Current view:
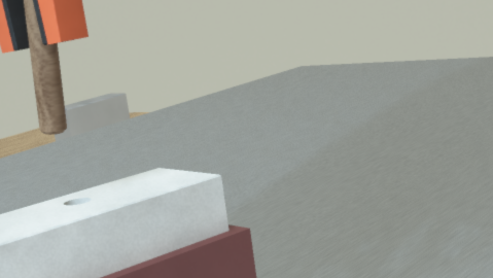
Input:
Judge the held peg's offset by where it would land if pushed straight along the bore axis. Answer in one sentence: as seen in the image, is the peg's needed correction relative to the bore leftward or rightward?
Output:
Its needed correction is rightward.

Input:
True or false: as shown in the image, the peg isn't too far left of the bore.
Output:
False

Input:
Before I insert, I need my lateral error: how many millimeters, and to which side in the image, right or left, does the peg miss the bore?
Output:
3.2 mm, left

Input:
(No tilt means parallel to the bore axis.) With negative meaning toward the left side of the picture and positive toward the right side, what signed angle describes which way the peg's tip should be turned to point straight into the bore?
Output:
+4°

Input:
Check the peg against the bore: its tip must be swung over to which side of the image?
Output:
Right

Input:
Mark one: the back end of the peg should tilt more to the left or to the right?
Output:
left

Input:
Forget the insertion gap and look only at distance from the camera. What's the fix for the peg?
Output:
Move it away from the camera.

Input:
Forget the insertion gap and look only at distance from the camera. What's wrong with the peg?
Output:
Too close to the camera.

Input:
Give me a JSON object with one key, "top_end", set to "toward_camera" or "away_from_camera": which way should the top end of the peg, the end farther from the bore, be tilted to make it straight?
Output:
{"top_end": "away_from_camera"}
